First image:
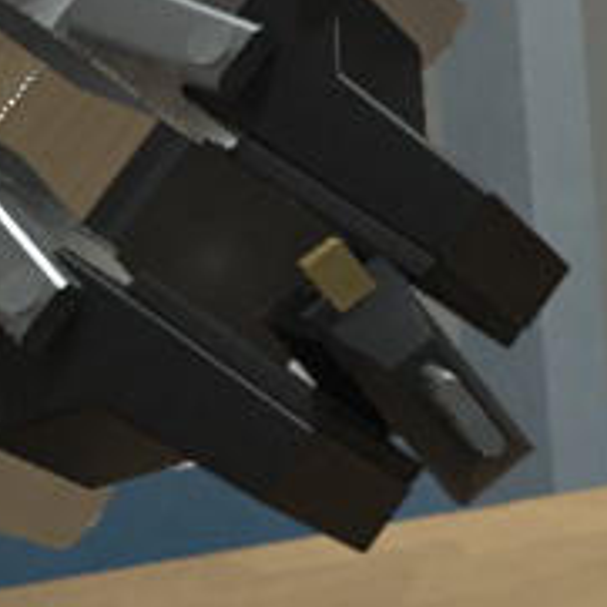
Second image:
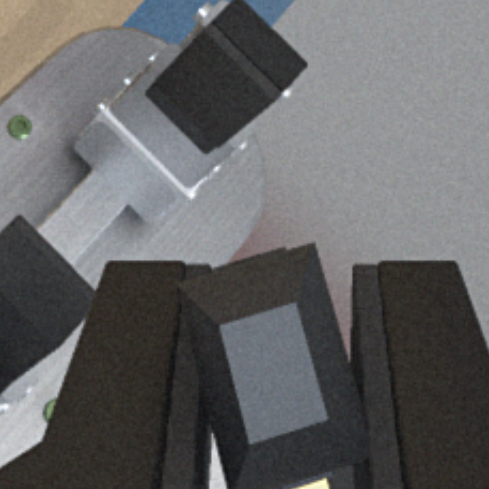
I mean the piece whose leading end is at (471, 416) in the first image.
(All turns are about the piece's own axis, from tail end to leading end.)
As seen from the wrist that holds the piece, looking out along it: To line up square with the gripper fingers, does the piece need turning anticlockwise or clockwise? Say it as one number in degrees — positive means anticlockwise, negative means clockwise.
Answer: -16

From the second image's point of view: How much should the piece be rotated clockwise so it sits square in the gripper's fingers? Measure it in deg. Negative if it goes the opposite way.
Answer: 16

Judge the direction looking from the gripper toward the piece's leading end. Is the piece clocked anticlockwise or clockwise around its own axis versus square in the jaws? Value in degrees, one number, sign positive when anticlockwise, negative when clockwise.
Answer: 16

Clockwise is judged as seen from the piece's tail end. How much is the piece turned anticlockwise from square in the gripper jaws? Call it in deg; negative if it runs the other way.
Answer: 16
